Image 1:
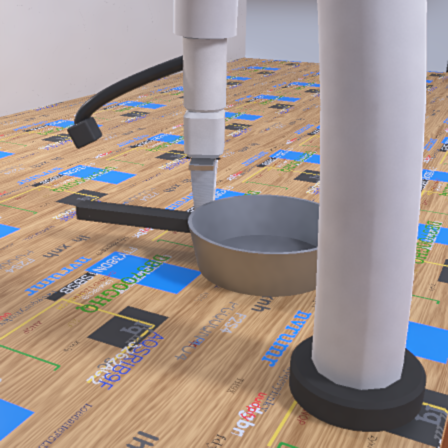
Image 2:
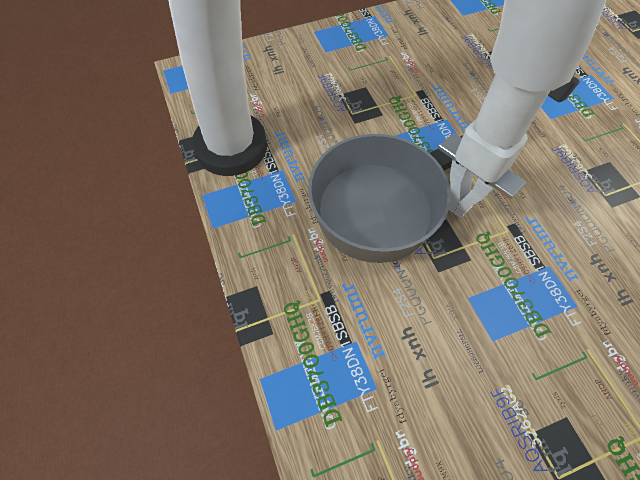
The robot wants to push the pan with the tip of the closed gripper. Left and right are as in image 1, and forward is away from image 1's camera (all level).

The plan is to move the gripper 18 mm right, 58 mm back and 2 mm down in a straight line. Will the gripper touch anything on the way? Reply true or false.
true
